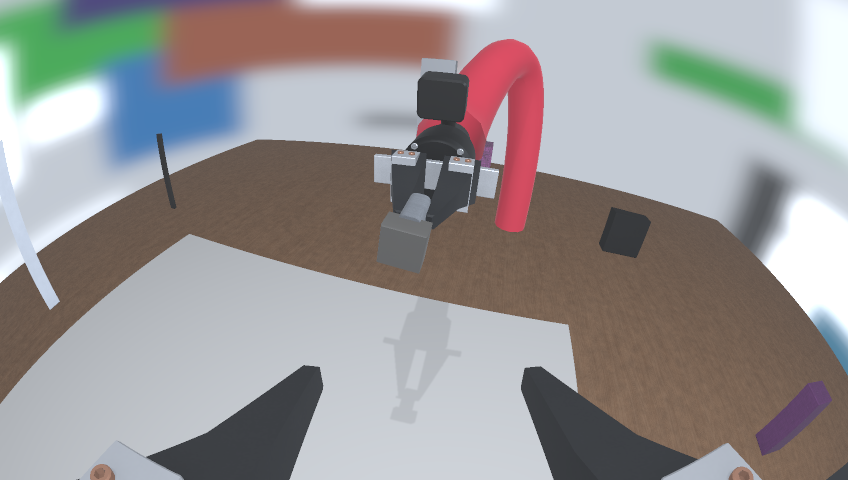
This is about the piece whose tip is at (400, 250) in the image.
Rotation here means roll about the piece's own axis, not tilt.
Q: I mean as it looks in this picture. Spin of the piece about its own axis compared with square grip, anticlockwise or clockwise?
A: Clockwise
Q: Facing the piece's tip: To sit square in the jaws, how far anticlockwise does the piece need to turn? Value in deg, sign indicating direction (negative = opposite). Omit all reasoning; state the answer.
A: +7
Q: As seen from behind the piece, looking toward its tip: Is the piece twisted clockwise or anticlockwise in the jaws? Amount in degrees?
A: 7° anticlockwise
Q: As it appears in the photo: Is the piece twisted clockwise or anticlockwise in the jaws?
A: Clockwise
